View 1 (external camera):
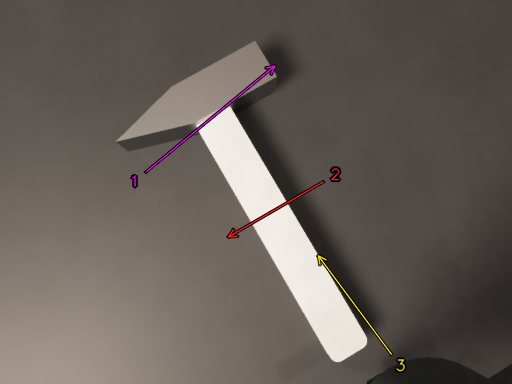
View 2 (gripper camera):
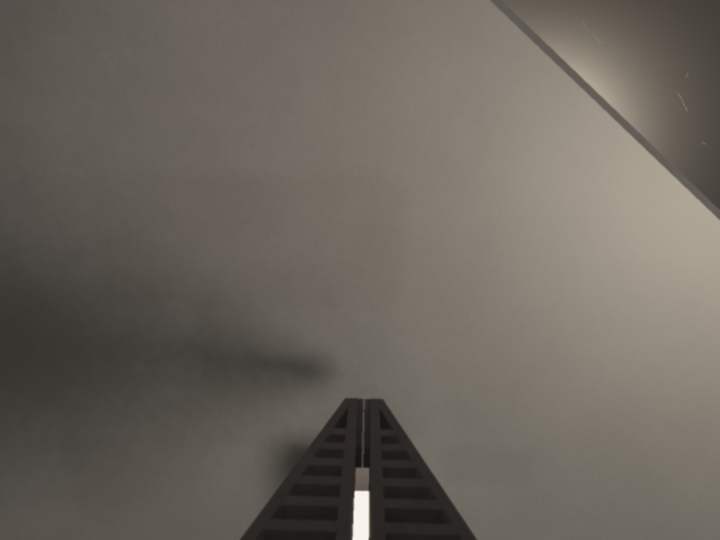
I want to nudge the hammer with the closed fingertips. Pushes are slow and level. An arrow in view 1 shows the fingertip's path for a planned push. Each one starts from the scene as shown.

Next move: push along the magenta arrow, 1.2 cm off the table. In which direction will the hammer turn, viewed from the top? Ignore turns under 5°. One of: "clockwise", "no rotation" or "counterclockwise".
counterclockwise

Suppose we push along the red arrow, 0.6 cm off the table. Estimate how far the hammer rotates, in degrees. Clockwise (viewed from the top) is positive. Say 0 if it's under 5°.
32
